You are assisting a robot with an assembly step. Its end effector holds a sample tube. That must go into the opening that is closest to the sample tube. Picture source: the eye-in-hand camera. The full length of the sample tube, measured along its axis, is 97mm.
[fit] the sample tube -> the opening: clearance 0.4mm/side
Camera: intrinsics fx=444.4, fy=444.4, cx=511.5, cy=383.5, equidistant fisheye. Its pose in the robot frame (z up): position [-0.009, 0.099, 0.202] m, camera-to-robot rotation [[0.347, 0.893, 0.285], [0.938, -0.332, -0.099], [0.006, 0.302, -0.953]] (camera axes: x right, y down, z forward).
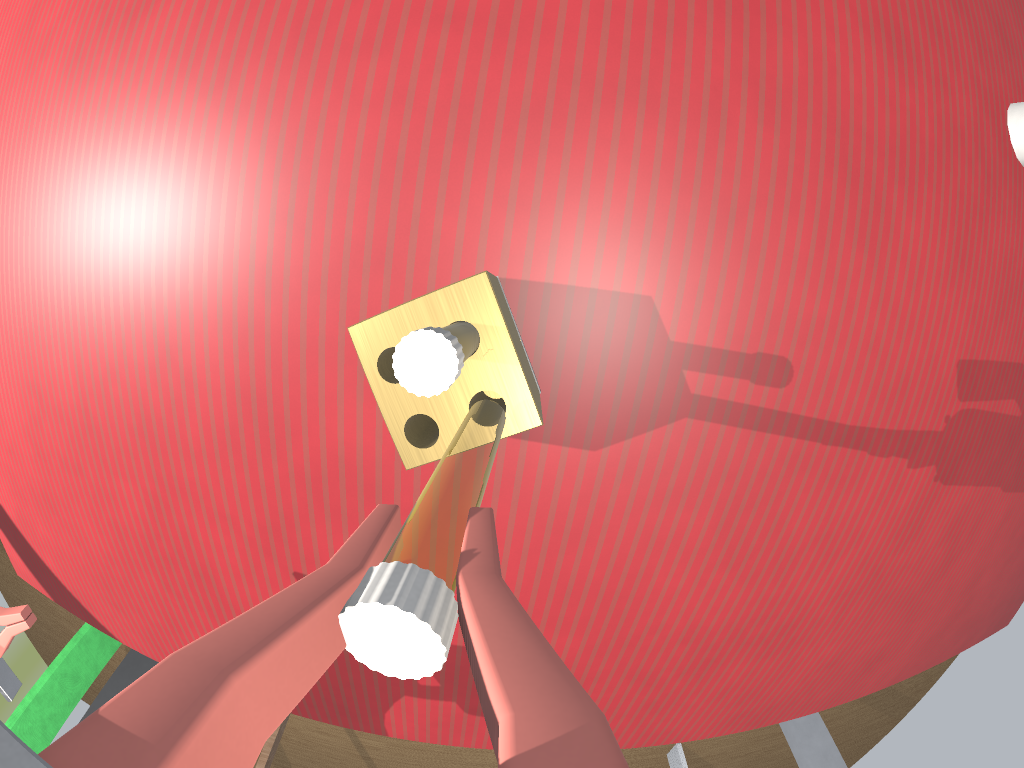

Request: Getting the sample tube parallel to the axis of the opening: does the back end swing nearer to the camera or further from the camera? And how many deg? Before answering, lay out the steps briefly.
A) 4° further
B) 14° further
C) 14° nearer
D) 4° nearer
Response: If it were straight, the sample tube would be seen about 16° from end-on
It's seen about 20° from end-on
Its back end leans 20 - 16 = 4° further from the camera, so its tip points nearer to the camera
Answer: D

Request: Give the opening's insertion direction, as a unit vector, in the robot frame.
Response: [0.12, 0.00, -0.99]

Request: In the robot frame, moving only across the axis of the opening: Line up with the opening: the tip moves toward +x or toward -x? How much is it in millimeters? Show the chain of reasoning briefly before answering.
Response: Move to the right ≈ -0.9 mm, along [0.63, 0.77, 0.08]
Move further from the camera ≈ 0.3 mm, along [0.77, -0.63, 0.09]
x: -0.9 × 0.63 + 0.3 × 0.77 = -0.3 mm
Answer: 0.3 mm -x

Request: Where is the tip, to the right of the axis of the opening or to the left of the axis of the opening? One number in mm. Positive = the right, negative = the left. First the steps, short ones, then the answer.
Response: Tip at (487, 416), opening at (487, 408)
Gap along the axis ≈ 10.5 mm
Pushed straight in, it lands at (490, 408)
Its miss has a component of 2.6 px to the right
Scale that way ≈ 2.89 px/mm
Offset = 2.6 / 2.89 = 0.9 mm
Answer: 0.9

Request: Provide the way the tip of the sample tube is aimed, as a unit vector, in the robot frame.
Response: [0.09, 0.06, -0.99]

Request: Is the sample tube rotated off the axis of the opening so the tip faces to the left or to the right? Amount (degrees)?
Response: 2° right

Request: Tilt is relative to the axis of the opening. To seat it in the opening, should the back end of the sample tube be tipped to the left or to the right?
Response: right
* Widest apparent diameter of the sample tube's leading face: 34 px
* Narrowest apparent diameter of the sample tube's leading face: 32 px
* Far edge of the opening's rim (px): (481, 425)
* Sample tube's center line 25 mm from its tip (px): (475, 445)
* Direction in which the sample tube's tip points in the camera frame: [0.08, -0.24, 0.97]
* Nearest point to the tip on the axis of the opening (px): (484, 416)
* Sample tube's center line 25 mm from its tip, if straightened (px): (479, 441)
